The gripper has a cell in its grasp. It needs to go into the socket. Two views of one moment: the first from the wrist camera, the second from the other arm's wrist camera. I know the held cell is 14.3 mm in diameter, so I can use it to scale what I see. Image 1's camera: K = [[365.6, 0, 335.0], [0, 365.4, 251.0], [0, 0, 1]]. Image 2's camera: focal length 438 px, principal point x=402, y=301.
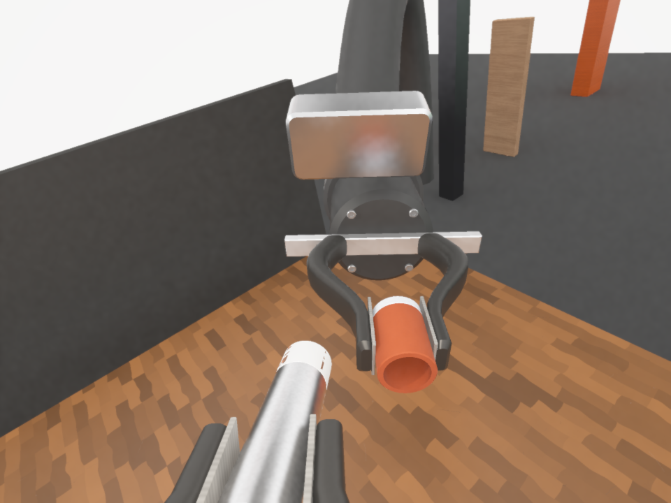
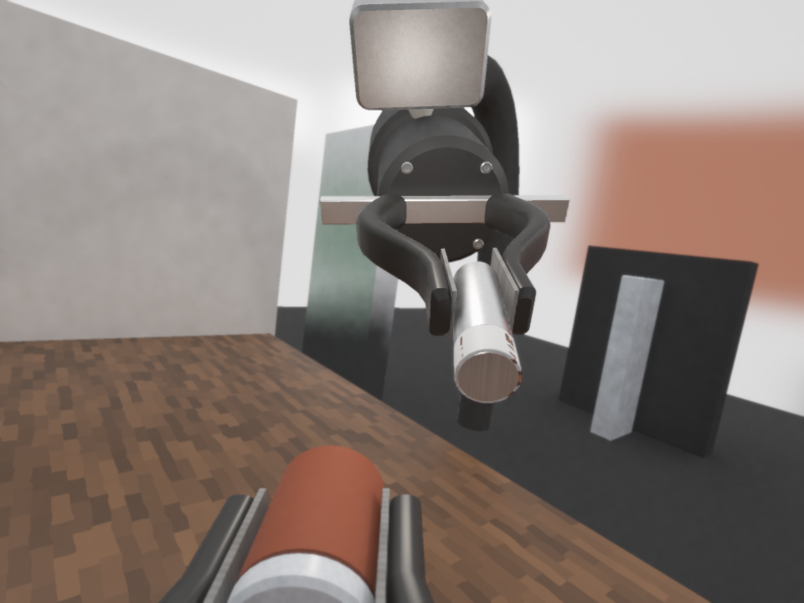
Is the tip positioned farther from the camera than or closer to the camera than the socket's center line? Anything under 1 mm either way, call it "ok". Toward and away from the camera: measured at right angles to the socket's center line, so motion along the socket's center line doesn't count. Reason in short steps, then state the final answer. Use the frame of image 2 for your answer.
Image 2: tip at x=487, y=377, socket at x=332, y=491
Image 1: tip at x=307, y=361, socket at x=407, y=374
Let g be the gap along the axis, d the offset away from image 2's camera, and s the offset to the right in image 2
s ≈ 33.1 mm
In image 2 it looks 27.9 mm out along the axis: 0.61 g - 0.76 d + 0.23 s = 27.9
In image 1 it looks -7.3 mm out along the axis: 0.76 g + 0.63 d - 0.16 s = -7.3
Solving: g = 11.7 mm, d = -17.3 mm
=> Closer
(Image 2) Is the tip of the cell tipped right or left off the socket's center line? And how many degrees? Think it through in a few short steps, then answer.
Tip at x=487, y=377
50 mm back along its center line: x=475, y=282
If it were straight, that would be at x=458, y=316
The difference has a component of 16.8 px right
At about 3.12 px/mm, that's 16.8 / 3.12 = 5.4 mm
Its back end leans asin(5.4 / 50) = 6° that way, so its tip points left
=> 6° left
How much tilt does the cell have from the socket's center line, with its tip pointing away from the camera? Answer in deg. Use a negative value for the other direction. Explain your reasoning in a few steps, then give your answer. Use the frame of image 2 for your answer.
Tip at x=487, y=377
50 mm back along its center line: x=475, y=282
If it were straight, that would be at x=458, y=316
The difference has a component of 35.1 px closer to the camera
At about 3.04 px/mm, that's 35.1 / 3.04 = 11.5 mm
Its back end leans asin(11.5 / 50) = 13° that way, so its tip points farther from the camera
=> 13
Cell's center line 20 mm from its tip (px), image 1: x=291, y=409
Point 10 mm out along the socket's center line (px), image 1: x=412, y=398
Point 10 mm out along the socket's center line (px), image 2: x=339, y=462
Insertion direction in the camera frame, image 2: [0.00, 0.23, -0.97]
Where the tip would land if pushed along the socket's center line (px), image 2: x=499, y=402
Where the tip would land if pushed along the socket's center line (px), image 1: x=310, y=333
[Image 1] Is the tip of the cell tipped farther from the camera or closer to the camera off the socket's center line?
Farther
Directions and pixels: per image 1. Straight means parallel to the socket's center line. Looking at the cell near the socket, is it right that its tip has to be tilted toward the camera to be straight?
Yes
